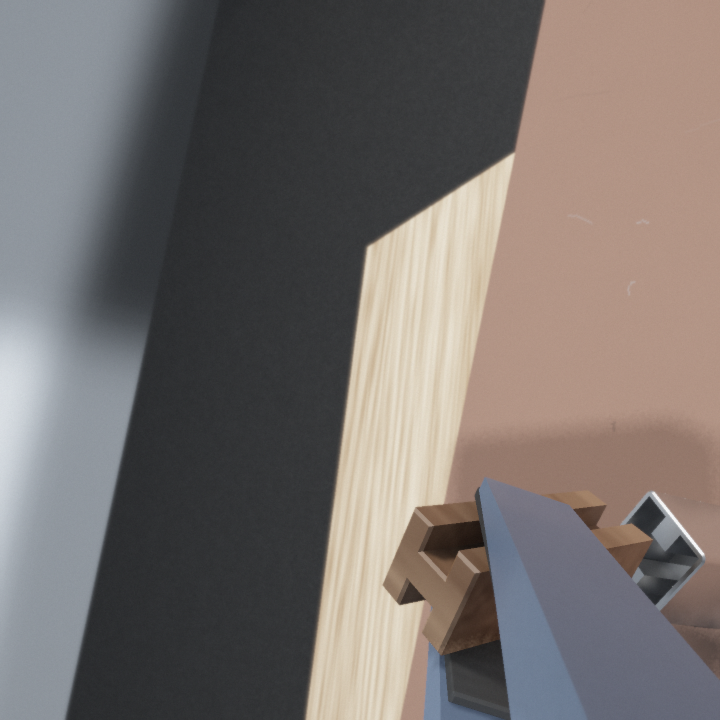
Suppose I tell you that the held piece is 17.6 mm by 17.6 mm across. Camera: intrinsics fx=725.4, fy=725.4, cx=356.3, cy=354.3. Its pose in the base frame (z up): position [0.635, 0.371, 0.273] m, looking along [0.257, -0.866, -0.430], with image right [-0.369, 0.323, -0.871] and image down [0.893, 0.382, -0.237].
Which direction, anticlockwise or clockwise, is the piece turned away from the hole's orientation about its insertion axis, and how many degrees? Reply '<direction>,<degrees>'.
anticlockwise,10
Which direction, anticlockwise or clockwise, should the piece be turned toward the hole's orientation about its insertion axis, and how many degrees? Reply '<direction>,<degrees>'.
clockwise,10
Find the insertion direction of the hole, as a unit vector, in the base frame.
[0.00, 0.00, -1.00]
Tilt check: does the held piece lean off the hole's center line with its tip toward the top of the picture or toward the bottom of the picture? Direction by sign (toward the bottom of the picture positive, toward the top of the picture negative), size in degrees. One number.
-11
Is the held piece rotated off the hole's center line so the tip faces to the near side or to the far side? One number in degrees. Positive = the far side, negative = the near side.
12
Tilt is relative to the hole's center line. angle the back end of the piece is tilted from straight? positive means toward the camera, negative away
+12°
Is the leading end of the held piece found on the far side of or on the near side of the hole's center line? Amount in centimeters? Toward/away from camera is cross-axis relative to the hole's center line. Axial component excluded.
Near side, 0.1 cm
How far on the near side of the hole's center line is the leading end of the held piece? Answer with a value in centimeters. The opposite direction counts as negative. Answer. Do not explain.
0.1
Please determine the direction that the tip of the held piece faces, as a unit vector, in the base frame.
[-0.07, -0.27, -0.96]
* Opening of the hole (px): [647, 554]
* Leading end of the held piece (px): [603, 546]
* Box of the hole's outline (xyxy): [604, 501, 697, 609]
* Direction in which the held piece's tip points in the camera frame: [0.78, 0.06, 0.63]
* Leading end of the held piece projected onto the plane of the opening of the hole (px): [649, 554]
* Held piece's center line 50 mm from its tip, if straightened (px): [412, 514]
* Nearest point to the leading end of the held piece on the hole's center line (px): [601, 546]
